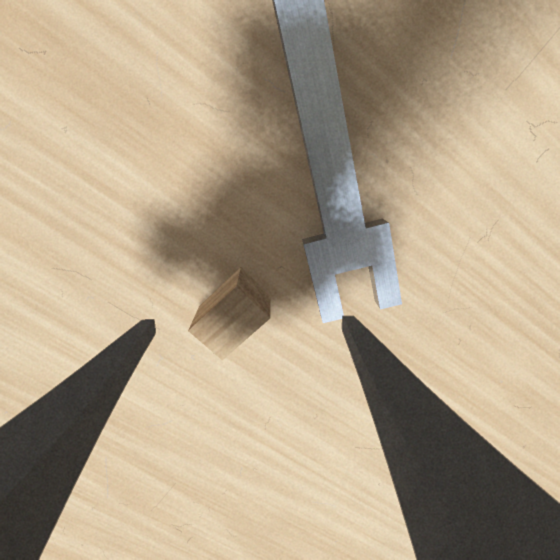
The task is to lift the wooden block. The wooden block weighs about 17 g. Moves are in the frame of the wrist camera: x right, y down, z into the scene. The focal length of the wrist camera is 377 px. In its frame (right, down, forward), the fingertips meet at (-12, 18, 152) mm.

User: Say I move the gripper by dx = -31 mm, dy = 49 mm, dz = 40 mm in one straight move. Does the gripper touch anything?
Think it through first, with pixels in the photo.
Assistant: Path of the gripper's tip: (249, 323) to (194, 411)
Height above the table: 72 mm to 50 mm
Nothing is in the way.
Answer: No.
